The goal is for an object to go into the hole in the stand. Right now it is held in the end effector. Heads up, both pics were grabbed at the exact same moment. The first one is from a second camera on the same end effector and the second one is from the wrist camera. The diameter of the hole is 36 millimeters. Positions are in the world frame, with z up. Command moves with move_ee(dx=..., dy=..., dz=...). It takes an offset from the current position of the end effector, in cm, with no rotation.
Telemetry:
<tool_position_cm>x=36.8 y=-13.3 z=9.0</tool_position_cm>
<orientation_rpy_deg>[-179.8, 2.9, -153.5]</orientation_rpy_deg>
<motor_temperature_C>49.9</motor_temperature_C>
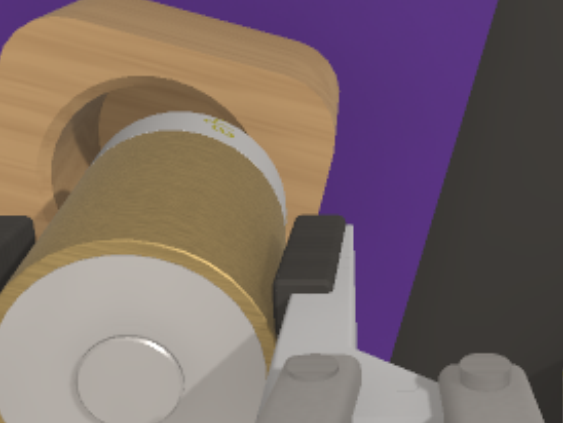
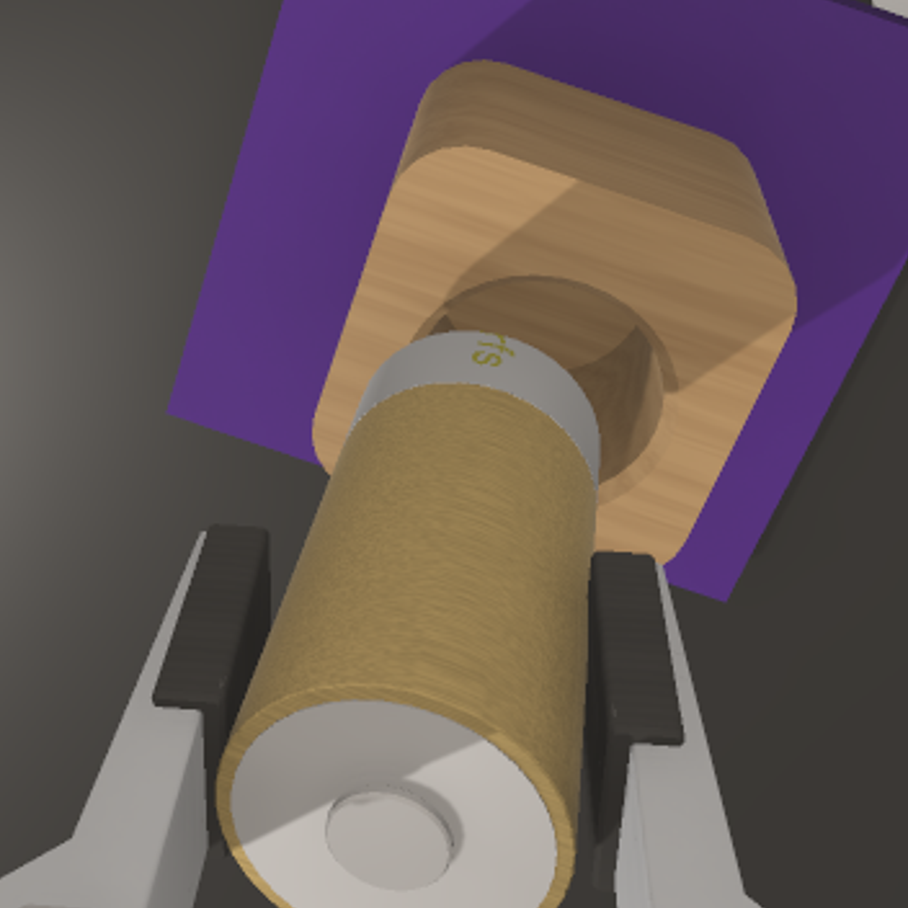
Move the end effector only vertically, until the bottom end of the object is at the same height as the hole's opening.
move_ee(dx=0.0, dy=0.0, dz=-1.1)
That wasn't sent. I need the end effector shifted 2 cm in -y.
move_ee(dx=0.0, dy=-2.0, dz=0.0)
